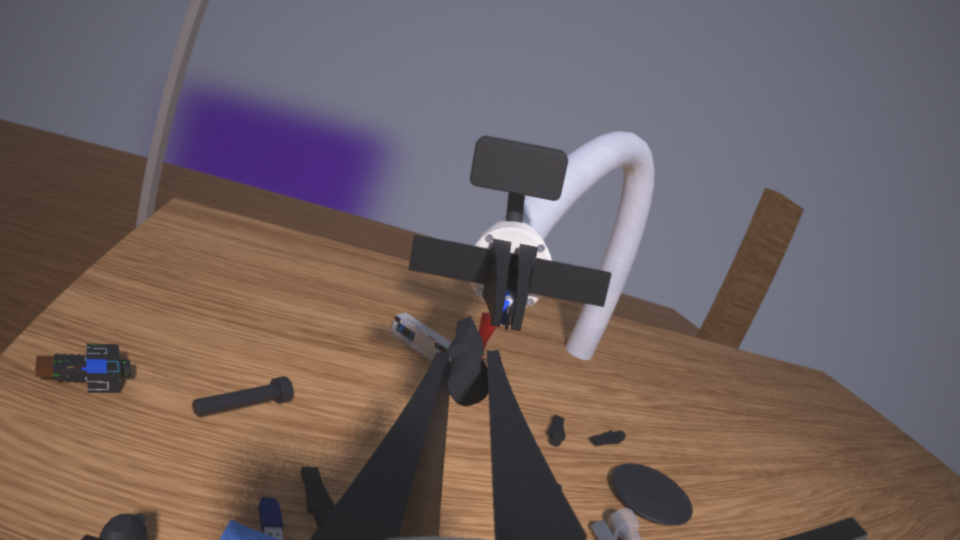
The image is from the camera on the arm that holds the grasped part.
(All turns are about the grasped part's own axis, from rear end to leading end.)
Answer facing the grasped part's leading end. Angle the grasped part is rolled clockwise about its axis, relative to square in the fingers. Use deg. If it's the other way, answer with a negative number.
22
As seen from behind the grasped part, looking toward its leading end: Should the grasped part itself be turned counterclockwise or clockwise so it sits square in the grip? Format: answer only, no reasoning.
clockwise
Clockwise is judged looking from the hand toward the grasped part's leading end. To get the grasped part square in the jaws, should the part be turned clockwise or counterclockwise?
clockwise
